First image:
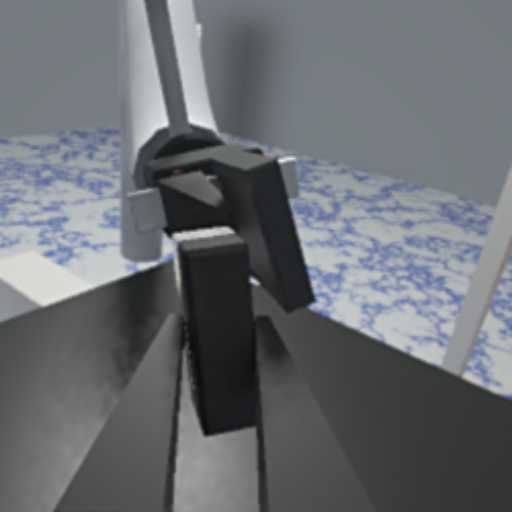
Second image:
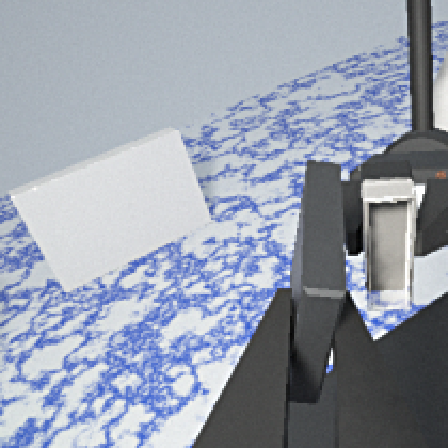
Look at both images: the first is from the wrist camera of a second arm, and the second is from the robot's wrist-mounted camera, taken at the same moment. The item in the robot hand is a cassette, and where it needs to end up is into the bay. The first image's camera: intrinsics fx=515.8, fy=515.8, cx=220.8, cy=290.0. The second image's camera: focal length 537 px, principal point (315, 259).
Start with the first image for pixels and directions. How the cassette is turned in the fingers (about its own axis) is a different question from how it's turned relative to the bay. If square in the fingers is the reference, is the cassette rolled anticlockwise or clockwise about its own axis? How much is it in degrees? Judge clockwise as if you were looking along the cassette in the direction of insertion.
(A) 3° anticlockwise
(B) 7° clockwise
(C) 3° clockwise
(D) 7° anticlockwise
B

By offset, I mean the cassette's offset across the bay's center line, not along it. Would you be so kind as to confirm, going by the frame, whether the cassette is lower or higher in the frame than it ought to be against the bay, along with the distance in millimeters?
Higher, 24.5 mm

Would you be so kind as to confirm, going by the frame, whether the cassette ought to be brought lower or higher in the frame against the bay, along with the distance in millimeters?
Lower, 24.5 mm

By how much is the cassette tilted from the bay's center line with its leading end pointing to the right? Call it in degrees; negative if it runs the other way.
0

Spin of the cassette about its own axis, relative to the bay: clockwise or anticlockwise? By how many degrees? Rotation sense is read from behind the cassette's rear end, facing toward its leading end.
13° clockwise

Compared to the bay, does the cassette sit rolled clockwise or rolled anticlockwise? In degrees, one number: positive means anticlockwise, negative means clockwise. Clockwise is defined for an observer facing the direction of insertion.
-13
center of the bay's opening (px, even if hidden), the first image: (209, 317)
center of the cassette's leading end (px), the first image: (284, 240)
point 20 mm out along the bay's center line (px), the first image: (199, 298)
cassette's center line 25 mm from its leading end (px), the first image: (262, 226)
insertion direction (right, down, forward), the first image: [0.21, 0.30, -0.93]
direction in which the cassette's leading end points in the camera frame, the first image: [0.21, 0.30, -0.93]
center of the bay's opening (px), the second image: (389, 260)
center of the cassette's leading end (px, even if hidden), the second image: (313, 220)
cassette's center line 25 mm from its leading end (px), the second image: (312, 269)
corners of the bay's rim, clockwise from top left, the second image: (369, 204), (411, 201), (407, 306), (371, 308)
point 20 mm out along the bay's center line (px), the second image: (395, 299)
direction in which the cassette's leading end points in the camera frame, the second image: [0.01, -0.69, 0.73]
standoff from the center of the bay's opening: 0.5 mm
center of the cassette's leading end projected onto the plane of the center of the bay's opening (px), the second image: (313, 219)
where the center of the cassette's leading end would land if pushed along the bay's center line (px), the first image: (285, 241)
